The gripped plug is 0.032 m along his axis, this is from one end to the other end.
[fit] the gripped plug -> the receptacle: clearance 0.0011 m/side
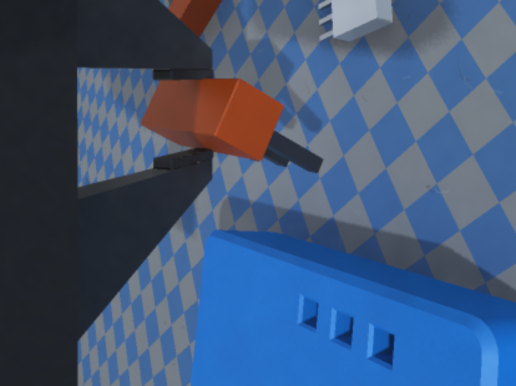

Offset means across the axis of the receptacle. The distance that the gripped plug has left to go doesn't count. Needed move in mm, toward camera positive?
16.6 mm
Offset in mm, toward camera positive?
-16.6 mm
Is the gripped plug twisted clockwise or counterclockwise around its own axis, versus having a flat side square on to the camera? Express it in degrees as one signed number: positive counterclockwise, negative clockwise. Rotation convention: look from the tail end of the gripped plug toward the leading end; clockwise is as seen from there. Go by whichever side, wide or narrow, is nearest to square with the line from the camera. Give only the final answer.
+11
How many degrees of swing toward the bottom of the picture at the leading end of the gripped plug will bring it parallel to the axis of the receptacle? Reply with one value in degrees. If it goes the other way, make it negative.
-18
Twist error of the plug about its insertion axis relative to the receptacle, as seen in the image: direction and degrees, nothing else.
clockwise 2°
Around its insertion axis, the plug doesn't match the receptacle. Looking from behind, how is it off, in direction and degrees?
Clockwise by 2°
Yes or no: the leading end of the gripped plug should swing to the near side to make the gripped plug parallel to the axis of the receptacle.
yes
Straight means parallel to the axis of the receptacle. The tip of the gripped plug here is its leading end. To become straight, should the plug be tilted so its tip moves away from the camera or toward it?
It should be tilted so its tip moves toward the camera.
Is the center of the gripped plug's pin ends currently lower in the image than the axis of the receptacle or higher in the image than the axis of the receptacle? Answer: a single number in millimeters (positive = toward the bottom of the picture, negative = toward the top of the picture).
-37.4
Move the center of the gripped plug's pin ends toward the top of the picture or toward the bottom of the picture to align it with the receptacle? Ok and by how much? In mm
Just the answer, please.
37.4 mm down
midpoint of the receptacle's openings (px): [341, 328]
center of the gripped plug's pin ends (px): [284, 159]
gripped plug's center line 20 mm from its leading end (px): [223, 125]
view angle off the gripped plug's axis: 54 degrees
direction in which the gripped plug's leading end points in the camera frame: [0.77, 0.46, 0.44]
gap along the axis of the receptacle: 3.4 mm
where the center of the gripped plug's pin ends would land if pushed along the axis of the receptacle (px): [296, 160]
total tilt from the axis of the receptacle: 19 degrees
